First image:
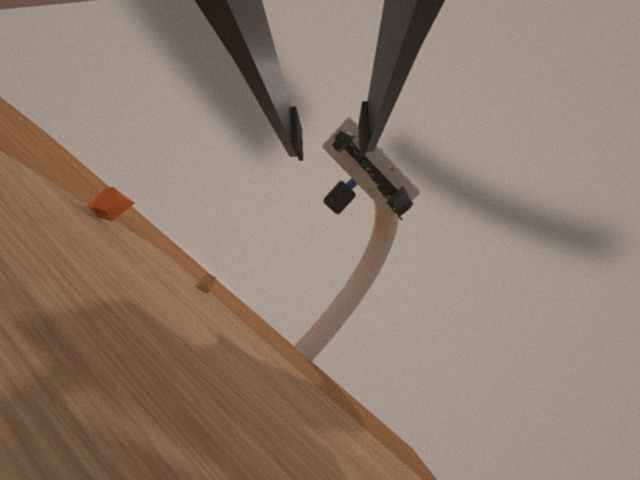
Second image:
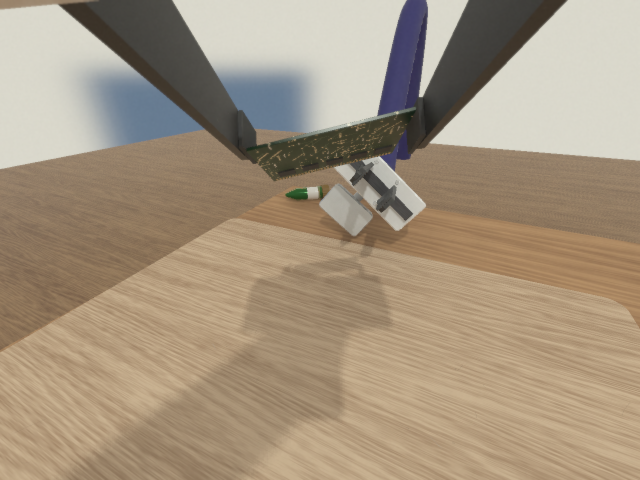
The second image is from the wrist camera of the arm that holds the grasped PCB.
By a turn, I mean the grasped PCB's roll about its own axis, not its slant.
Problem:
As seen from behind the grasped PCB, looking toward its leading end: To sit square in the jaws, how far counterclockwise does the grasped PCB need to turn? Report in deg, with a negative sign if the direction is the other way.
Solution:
-10
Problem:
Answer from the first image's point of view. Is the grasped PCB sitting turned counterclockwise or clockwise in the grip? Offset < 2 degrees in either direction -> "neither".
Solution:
clockwise
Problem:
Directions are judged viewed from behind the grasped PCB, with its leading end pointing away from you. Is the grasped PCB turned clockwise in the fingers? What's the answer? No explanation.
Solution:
no
